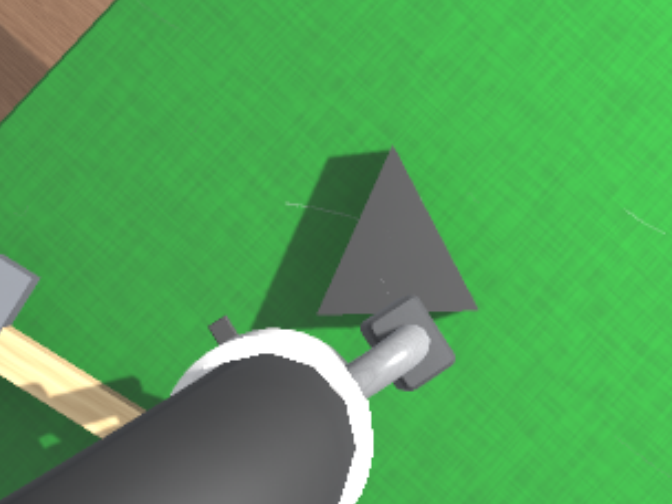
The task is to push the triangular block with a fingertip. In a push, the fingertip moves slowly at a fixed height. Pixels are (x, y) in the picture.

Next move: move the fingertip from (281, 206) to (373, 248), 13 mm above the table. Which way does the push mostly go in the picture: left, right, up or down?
right

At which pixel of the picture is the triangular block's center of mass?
(395, 256)

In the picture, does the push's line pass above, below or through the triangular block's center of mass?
Through it

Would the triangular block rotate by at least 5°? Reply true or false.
false
